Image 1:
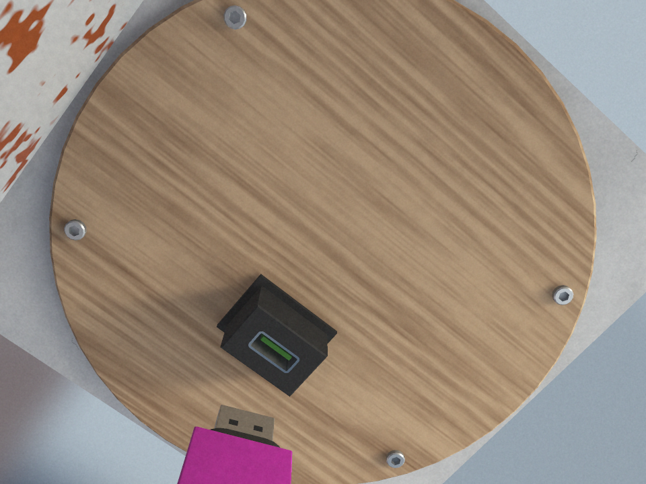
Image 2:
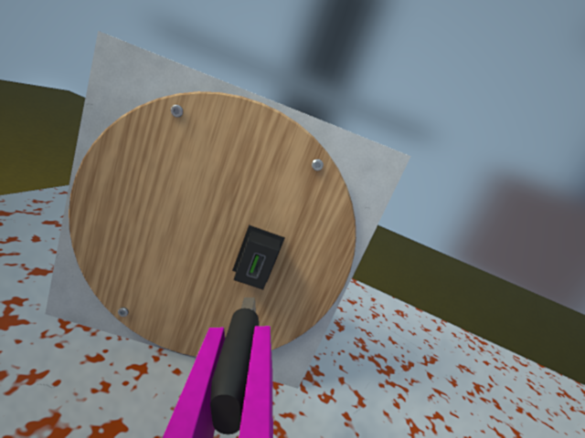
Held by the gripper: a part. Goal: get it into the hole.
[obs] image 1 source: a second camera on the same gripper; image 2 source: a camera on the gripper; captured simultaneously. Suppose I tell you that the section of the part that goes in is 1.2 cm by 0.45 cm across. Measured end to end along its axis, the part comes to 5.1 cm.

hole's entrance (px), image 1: (274, 352)
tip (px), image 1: (245, 419)
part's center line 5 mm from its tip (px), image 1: (243, 432)
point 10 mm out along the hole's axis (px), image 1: (271, 371)
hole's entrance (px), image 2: (255, 265)
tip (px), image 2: (250, 310)
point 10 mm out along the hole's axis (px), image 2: (254, 275)
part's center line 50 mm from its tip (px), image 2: (226, 412)
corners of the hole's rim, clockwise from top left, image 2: (255, 253), (264, 256), (256, 277), (247, 274)
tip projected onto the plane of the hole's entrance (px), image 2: (257, 273)
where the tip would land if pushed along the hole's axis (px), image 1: (258, 349)

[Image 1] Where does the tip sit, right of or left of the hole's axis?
left

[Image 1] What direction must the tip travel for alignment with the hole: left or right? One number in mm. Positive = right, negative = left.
4.3

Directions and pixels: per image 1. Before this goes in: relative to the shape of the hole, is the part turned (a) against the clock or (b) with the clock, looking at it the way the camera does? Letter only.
a

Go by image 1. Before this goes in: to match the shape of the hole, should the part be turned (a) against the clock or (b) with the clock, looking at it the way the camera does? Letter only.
b

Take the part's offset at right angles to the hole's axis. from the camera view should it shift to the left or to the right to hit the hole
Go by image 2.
to the left

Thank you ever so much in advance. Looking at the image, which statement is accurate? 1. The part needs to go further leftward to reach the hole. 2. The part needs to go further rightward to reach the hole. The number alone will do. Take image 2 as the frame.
1
